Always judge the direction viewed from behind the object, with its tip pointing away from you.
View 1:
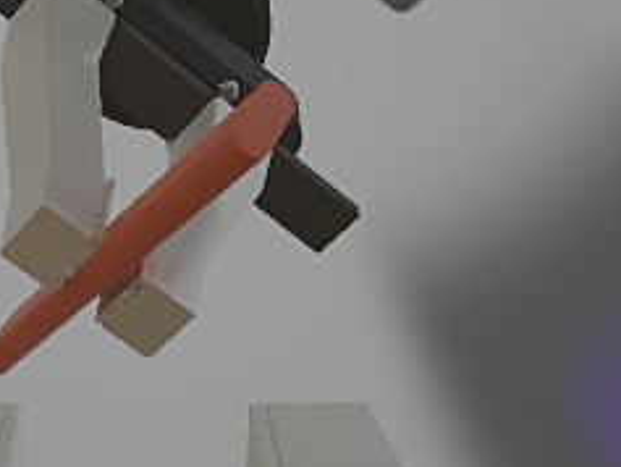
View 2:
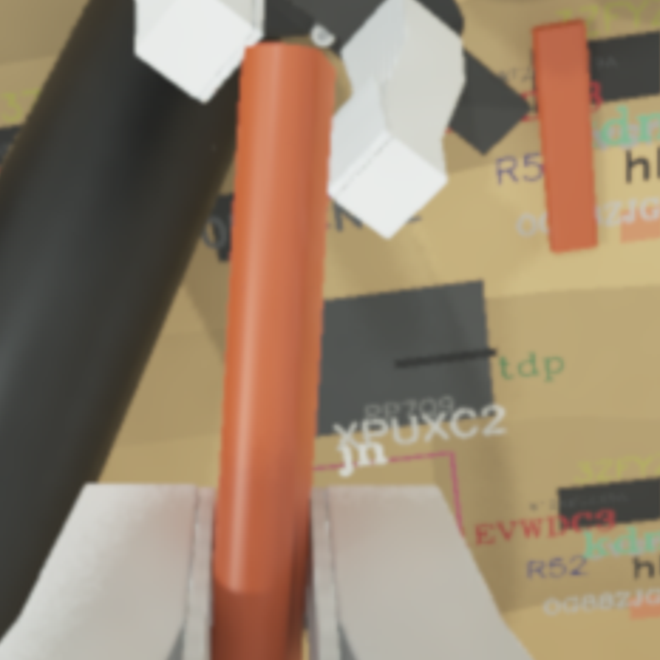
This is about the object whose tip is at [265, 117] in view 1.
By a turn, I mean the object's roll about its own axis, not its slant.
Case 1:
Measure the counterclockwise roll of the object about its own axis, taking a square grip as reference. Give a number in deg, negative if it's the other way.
10.0

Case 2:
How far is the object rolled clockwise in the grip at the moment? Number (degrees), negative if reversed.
-10.0
